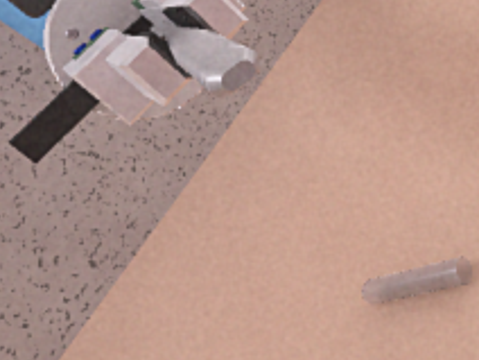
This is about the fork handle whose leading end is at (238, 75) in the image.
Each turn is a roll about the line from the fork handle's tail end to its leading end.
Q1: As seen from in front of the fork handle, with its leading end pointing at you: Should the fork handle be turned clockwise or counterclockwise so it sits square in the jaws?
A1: Counterclockwise
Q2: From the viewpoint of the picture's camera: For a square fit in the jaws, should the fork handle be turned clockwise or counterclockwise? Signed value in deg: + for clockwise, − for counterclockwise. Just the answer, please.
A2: -8.6
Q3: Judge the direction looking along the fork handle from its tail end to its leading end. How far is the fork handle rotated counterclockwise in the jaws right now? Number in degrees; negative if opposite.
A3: +8.6
